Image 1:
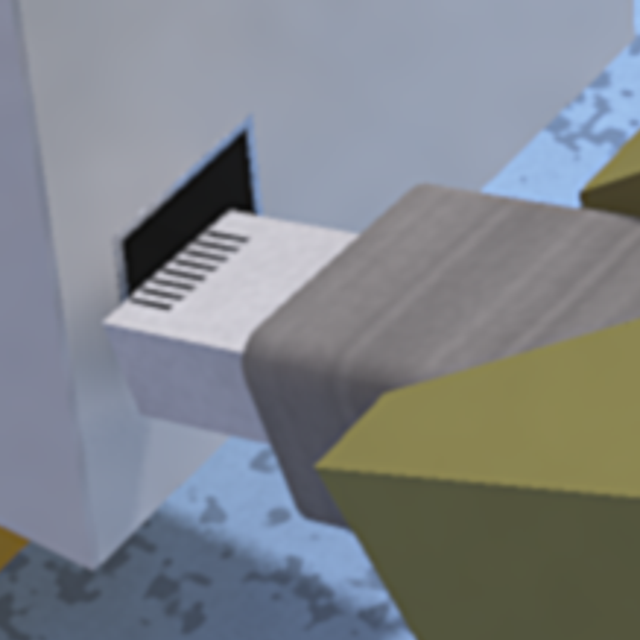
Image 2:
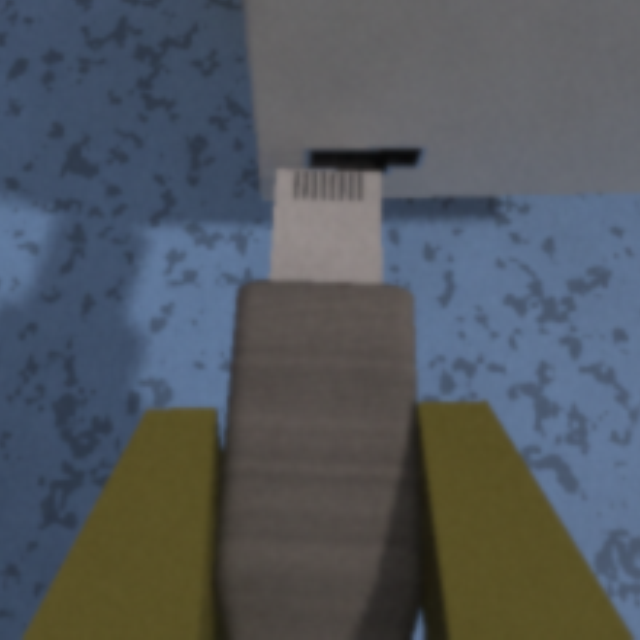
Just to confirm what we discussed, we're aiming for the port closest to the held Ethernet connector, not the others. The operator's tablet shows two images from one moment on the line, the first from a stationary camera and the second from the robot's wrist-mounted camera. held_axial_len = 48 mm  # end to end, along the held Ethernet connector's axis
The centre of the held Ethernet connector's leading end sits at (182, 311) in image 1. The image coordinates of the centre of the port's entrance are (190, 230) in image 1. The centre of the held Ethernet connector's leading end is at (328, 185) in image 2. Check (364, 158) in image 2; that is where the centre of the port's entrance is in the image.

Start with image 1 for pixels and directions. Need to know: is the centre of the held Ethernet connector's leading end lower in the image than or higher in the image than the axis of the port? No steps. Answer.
lower
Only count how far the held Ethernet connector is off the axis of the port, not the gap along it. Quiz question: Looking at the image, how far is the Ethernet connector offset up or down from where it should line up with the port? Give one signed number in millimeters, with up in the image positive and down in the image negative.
-4.6 mm
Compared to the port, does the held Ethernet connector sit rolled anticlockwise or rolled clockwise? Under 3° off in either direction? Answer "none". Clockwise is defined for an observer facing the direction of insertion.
none
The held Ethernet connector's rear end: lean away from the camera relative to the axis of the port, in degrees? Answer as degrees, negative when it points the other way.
-15.7
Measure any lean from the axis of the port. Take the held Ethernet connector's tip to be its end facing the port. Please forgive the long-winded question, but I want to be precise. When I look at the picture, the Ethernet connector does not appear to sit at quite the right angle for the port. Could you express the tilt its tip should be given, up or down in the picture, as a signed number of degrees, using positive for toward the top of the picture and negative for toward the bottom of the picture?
+8.4°
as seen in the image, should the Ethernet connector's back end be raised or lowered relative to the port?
it should be lowered.
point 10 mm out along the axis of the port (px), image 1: (324, 287)
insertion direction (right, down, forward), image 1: [-0.80, -0.26, 0.55]
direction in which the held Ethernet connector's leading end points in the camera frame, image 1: [-0.69, -0.02, 0.72]
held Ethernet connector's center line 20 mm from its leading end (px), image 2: (323, 356)
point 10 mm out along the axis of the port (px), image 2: (369, 248)
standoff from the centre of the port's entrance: 2.3 mm
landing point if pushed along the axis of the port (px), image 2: (327, 165)
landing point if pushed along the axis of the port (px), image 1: (152, 298)
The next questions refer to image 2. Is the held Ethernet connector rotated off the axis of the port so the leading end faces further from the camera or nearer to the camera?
further
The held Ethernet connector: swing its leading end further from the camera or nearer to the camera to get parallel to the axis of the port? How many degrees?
17.5° nearer
